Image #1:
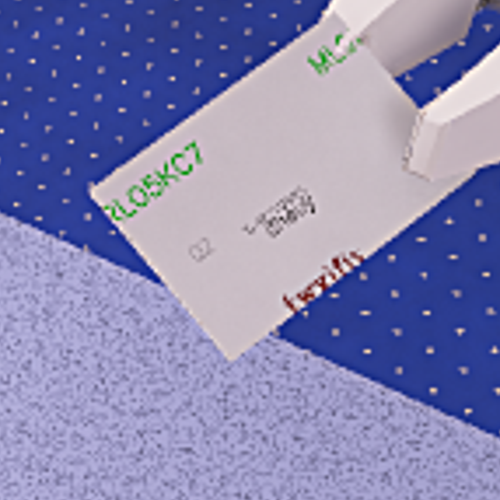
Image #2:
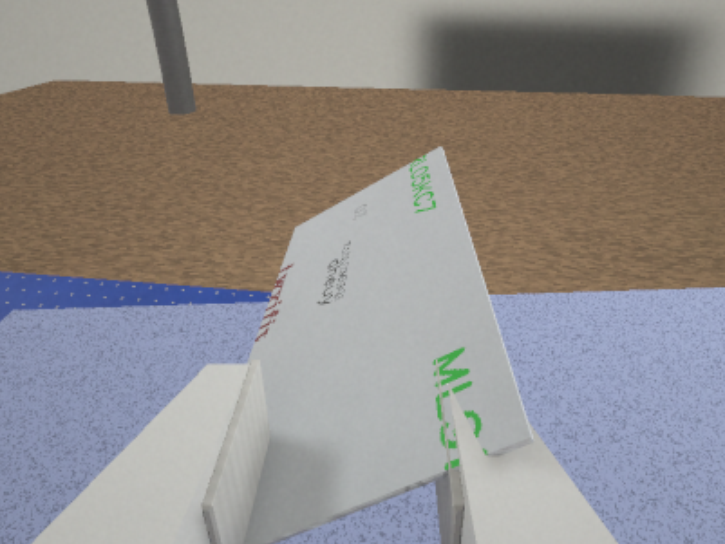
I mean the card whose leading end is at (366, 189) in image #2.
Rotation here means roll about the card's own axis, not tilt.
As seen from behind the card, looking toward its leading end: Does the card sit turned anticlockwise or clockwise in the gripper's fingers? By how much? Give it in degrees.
anticlockwise, 32°
